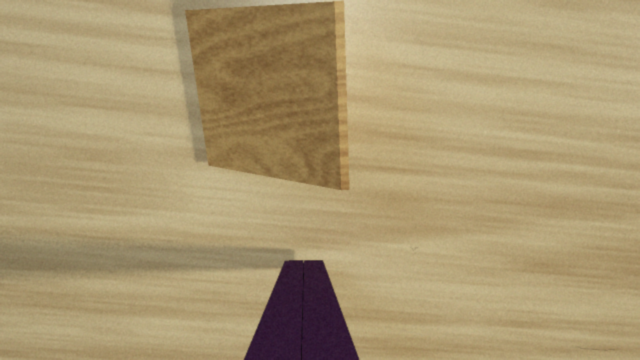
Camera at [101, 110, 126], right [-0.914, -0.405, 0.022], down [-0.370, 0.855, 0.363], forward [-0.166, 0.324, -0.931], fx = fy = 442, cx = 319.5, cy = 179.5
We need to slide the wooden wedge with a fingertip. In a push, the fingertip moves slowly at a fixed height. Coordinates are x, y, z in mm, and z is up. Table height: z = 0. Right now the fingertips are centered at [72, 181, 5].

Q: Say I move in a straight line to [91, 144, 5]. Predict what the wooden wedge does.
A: It slides along with almost no turn.
